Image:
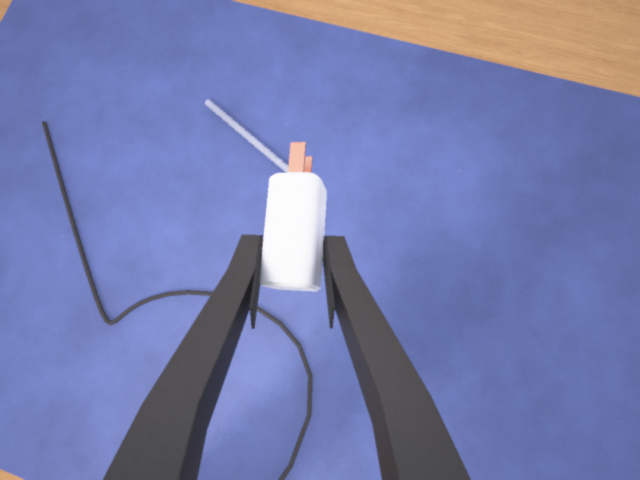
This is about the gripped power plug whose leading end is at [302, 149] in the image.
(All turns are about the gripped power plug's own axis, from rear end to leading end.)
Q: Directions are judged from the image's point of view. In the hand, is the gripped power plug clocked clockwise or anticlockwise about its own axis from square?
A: Anticlockwise
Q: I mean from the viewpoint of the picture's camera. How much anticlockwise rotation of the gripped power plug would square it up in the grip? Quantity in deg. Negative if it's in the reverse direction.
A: -15.7
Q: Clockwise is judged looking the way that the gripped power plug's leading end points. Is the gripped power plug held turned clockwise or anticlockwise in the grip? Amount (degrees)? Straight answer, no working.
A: 15.7 deg anticlockwise
